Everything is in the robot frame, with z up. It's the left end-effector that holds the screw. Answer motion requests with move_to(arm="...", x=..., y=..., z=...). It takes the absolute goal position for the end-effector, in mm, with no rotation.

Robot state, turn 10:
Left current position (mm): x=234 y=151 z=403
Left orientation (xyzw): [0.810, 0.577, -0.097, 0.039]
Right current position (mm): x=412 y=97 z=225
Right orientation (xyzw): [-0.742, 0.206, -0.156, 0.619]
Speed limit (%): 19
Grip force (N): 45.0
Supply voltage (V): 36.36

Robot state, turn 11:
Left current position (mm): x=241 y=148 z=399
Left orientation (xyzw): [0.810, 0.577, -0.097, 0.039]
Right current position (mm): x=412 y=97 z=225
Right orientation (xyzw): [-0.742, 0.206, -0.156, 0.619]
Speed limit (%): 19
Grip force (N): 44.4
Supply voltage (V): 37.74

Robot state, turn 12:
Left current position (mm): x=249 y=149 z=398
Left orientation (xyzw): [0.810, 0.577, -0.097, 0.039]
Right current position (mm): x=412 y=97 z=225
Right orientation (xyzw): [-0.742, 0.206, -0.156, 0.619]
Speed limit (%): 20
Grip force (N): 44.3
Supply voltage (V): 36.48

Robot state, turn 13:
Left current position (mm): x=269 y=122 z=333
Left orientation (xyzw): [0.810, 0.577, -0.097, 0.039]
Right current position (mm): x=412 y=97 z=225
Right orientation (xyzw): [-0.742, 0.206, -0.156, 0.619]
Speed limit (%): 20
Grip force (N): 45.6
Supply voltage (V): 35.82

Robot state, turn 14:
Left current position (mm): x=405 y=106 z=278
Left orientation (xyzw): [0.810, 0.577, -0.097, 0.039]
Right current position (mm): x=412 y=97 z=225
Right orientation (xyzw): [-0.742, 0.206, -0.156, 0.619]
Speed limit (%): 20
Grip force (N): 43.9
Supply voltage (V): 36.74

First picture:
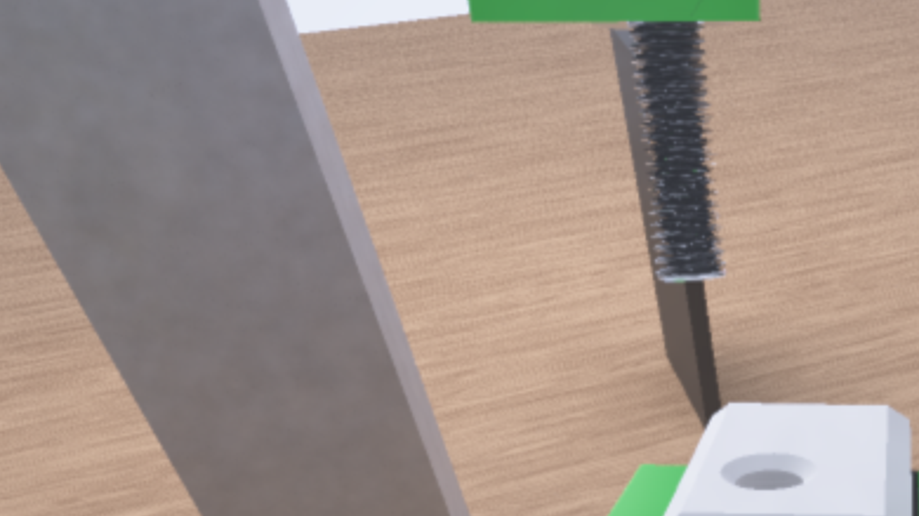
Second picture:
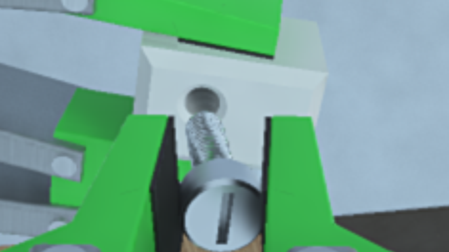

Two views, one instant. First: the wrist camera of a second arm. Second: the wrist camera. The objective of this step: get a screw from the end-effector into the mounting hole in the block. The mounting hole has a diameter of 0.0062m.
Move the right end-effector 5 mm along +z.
move_to(arm="right", x=412, y=97, z=230)
